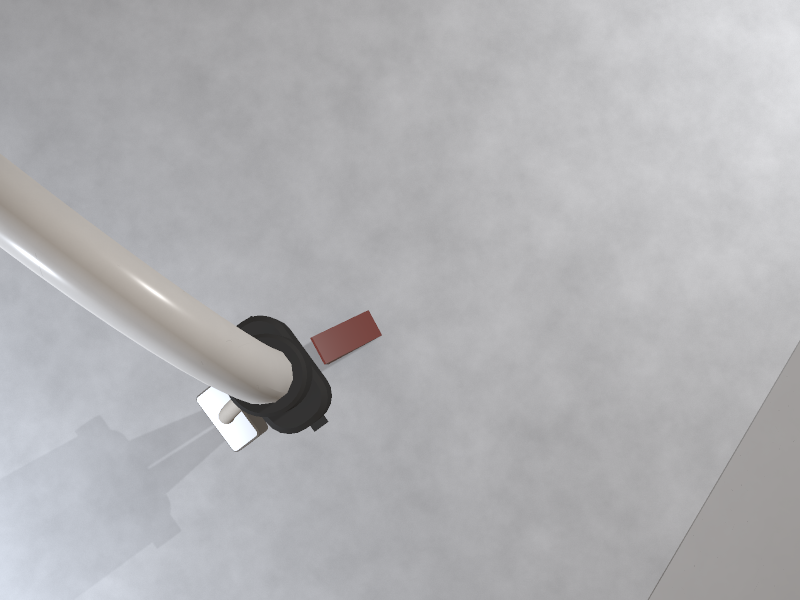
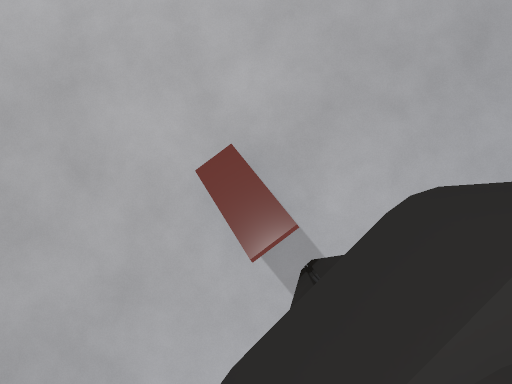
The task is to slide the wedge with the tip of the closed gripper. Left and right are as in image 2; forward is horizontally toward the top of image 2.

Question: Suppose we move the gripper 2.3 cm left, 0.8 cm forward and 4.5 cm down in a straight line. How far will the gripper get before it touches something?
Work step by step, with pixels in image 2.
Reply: Path of the gripper's tip: [310, 269] to [270, 245]
Height above the table: 1.1 cm to -3.3 cm
After 1.3 cm, a finger hits the table at [292, 259].
Answer: About 1.3 cm
